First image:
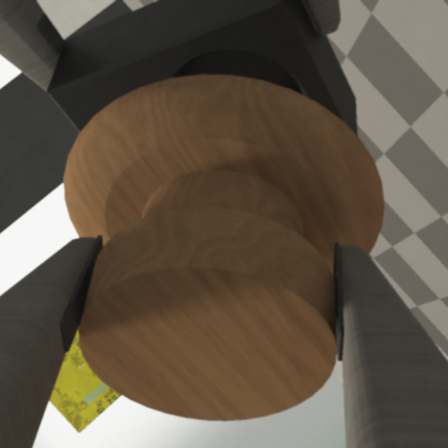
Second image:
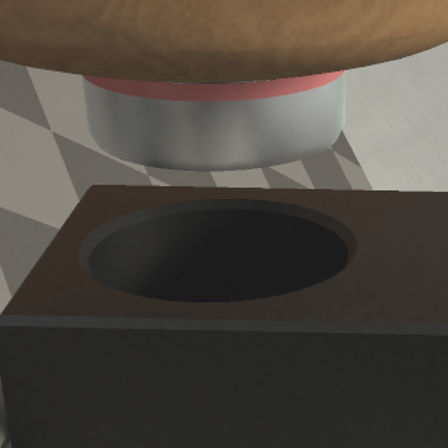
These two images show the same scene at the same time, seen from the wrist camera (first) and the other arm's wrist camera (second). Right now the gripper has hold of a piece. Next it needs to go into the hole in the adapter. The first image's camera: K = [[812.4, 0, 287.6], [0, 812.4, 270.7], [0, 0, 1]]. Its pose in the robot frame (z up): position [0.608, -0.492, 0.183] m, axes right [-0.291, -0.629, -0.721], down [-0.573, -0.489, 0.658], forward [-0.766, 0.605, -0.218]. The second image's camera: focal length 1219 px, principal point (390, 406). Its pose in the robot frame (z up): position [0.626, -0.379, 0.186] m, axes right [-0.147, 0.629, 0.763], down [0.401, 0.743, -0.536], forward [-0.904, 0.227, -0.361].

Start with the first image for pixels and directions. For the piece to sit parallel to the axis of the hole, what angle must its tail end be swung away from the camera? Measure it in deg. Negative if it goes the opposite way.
0

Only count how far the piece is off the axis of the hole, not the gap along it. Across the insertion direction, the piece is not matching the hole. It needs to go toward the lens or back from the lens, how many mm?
Toward the lens, 1 mm.

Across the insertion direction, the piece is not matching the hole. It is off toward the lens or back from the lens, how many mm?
Back from the lens, 1 mm.
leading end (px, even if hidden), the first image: (231, 155)
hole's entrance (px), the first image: (236, 113)
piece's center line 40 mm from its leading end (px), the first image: (211, 323)
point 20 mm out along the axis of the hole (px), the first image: (229, 181)
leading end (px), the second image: (218, 132)
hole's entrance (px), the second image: (219, 245)
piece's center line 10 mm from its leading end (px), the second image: (213, 30)
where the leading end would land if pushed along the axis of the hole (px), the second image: (224, 243)
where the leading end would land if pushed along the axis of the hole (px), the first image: (235, 115)
